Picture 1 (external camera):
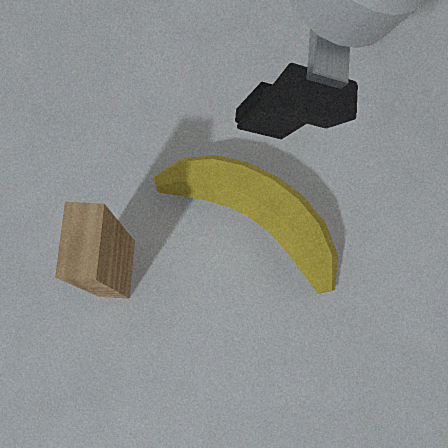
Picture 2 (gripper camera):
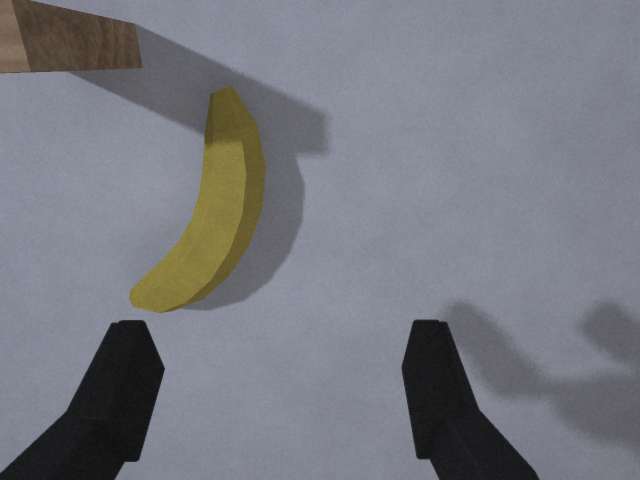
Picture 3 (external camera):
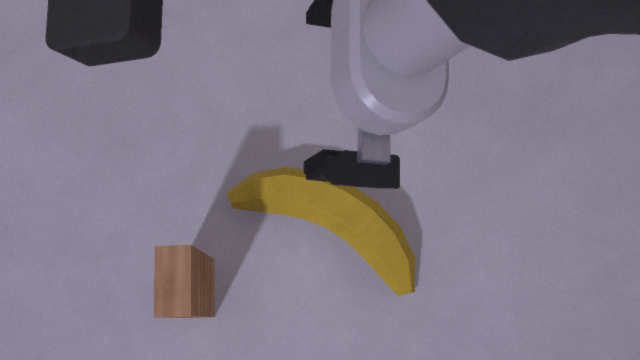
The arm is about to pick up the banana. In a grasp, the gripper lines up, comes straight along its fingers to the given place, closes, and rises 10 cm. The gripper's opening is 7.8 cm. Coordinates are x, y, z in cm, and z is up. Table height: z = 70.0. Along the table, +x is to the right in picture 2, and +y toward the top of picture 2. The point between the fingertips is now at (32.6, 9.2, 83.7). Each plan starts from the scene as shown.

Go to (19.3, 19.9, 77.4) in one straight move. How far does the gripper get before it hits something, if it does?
About 16.4 cm

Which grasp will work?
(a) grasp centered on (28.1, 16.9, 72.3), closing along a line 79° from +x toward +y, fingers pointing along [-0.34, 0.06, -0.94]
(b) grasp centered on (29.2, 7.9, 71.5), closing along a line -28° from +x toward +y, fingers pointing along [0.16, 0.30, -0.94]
(b)

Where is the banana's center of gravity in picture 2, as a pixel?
(209, 226)

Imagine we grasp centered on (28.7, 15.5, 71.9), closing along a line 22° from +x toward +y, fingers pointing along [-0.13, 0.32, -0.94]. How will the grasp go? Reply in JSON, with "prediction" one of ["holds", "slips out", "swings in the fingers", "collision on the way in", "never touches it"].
{"prediction": "slips out"}

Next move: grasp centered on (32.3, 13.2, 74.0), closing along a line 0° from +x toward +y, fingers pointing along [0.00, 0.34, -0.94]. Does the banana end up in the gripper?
No

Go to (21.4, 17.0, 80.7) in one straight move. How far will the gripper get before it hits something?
All the way
